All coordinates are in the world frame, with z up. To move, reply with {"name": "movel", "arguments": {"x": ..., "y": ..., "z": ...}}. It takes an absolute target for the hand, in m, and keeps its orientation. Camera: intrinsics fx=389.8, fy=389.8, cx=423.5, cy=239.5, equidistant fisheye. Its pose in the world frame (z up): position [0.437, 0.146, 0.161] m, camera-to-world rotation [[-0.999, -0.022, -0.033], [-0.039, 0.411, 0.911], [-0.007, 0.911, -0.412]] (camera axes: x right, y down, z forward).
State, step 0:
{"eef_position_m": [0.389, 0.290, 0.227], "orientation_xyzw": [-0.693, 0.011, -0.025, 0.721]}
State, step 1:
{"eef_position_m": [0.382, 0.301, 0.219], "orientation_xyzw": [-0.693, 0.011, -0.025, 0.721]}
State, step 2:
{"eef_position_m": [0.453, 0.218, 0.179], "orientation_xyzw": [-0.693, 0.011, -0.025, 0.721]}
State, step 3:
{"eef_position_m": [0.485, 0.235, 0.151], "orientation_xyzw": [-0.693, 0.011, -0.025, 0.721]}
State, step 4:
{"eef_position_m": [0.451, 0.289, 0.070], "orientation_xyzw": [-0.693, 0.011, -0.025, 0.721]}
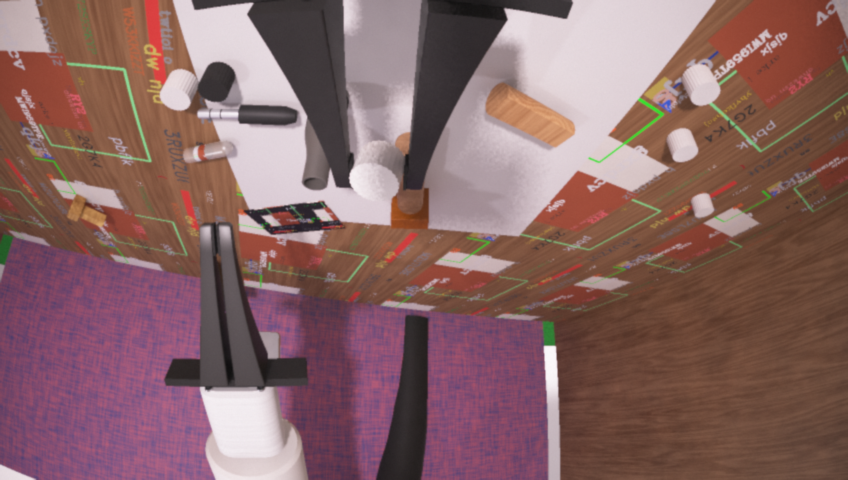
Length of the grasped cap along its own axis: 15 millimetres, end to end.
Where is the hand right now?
[0.451, 0.289, 0.070]

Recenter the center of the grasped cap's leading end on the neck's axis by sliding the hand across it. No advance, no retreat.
{"name": "movel", "arguments": {"x": 0.487, "y": 0.315, "z": 0.070}}
